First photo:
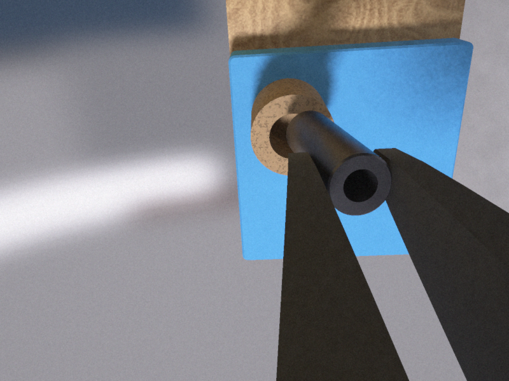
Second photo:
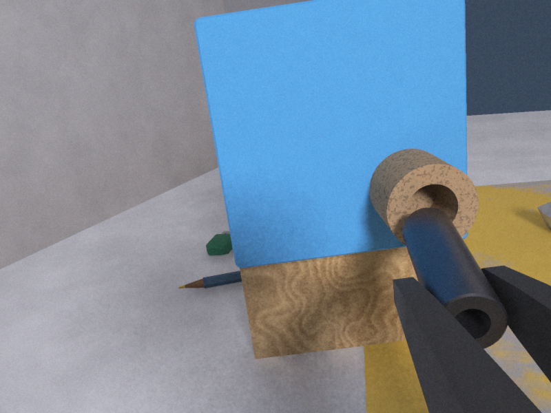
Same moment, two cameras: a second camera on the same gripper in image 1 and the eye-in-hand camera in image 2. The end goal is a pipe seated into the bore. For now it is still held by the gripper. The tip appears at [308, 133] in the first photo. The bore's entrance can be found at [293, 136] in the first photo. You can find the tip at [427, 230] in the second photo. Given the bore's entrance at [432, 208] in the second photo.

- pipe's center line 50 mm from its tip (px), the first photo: [359, 184]
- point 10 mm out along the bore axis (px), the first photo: [295, 146]
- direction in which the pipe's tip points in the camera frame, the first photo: [-0.10, -0.36, 0.93]
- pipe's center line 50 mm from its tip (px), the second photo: [470, 322]
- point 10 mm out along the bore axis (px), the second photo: [443, 218]
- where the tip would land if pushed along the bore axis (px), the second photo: [418, 221]
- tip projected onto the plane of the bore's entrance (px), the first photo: [306, 125]

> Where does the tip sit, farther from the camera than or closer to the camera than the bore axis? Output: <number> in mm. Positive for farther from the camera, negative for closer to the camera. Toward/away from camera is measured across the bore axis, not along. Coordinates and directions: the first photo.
-2.5

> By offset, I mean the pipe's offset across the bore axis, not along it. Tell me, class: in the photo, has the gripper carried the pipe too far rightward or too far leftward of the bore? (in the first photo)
It has carried it too far rightward.

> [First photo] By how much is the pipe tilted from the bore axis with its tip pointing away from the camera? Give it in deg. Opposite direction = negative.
1.9

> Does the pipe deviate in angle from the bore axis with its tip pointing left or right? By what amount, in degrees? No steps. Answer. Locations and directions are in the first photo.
left, 8.2 degrees

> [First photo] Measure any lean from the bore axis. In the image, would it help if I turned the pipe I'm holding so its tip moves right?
Yes
